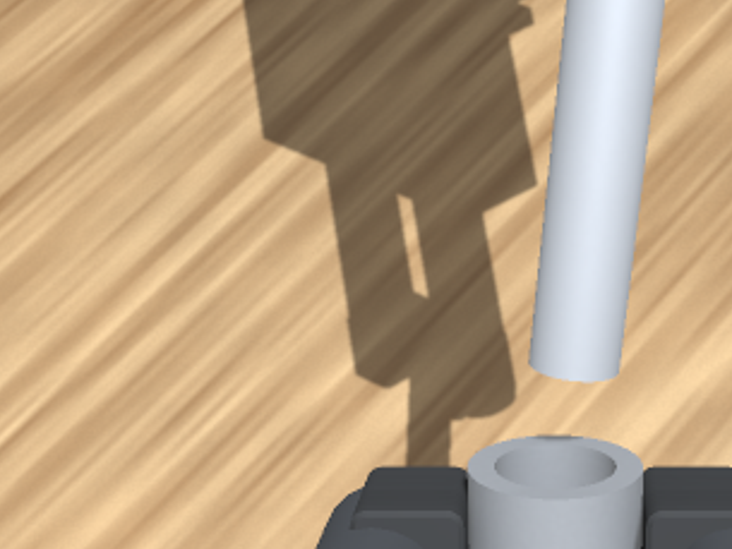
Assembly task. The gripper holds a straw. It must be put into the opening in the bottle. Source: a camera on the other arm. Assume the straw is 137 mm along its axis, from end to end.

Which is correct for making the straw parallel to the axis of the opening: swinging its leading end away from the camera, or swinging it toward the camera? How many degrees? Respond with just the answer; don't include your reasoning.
0 degrees
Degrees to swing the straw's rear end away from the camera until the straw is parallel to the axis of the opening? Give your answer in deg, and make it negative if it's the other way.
0
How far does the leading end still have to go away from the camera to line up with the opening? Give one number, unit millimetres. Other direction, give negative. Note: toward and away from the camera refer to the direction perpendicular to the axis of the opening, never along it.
-1
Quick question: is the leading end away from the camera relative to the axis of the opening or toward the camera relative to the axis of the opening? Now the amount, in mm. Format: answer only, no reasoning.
away, 1 mm
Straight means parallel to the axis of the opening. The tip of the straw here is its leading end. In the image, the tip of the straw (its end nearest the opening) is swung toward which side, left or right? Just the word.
left
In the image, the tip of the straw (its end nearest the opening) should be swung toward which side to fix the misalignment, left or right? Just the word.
right
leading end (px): [573, 366]
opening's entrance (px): [555, 465]
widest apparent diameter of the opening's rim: 121 px
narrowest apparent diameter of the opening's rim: 45 px
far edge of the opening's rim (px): [555, 444]
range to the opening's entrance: 16.9 cm
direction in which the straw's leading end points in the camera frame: [-0.10, 0.93, 0.36]
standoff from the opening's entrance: 10 mm
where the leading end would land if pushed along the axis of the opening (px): [573, 463]
